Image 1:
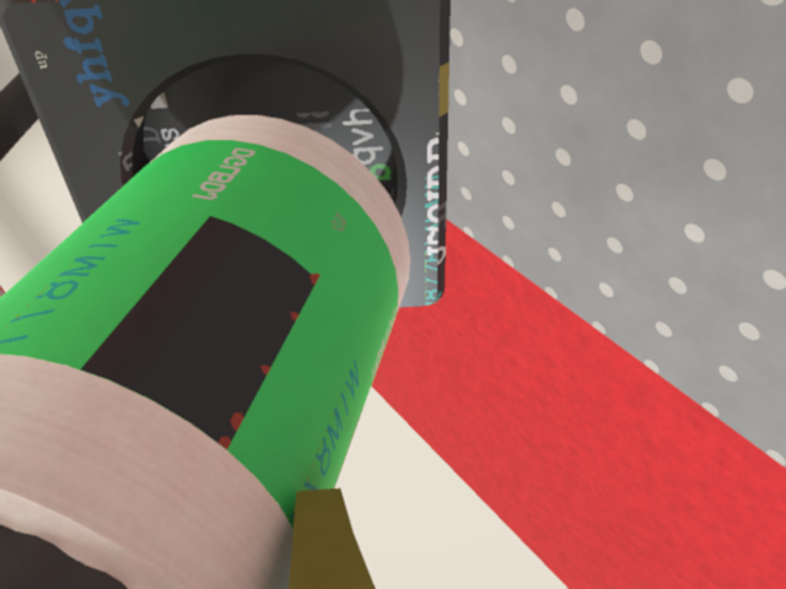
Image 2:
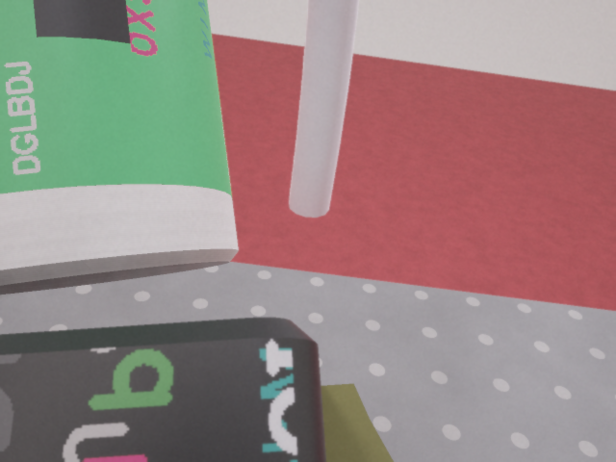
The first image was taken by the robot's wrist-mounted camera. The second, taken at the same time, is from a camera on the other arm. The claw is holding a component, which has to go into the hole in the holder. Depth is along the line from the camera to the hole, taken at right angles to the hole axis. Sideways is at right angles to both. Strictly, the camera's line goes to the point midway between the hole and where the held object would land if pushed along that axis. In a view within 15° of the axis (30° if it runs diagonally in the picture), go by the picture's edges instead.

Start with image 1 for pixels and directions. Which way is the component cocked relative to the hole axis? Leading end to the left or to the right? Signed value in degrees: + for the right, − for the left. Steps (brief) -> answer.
Leading end at (279, 239)
50 mm back along its center line: (162, 417)
If it were straight, that would be at (255, 437)
The difference has a component of 95.8 px to the left
At about 6.72 px/mm, that's 95.8 / 6.72 = 14.3 mm
Its rear end leans asin(14.3 / 50) = 17° that way, so its leading end points to the right
Answer: 17
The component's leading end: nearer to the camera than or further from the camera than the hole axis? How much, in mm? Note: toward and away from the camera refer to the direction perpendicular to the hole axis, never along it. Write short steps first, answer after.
Image 1: leading end at (279, 239), hole at (266, 190)
Image 2: leading end at (91, 280), hole at (72, 381)
Let g be the gap along the axis, d the offset away from image 1's camera, and s the offset to the right in image 1
s ≈ 4.2 mm
In image 1 it looks 9.5 mm out along the axis: 0.56 g + 0.83 d - 0.02 s = 9.5
In image 2 it looks 18.4 mm out along the axis: 1.0 g + 0.06 d - 0.08 s = 18.4
Solving: g = 18.8 mm, d = -1.1 mm
Answer: Nearer, 1.1 mm
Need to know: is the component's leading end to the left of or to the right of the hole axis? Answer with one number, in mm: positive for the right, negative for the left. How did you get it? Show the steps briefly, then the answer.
Leading end at (279, 239), hole at (266, 190)
Gap along the axis ≈ 18.9 mm
Pushed straight in, it lands at (286, 189)
Its miss has a component of 18.7 px to the right
Scale that way ≈ 4.42 px/mm
Offset = 18.7 / 4.42 = 4.2 mm
Answer: 4.2
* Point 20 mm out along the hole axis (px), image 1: (258, 243)
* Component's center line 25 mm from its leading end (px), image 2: (78, 152)
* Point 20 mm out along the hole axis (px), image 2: (82, 268)
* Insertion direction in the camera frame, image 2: [0.06, 0.93, -0.36]
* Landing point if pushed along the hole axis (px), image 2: (82, 384)
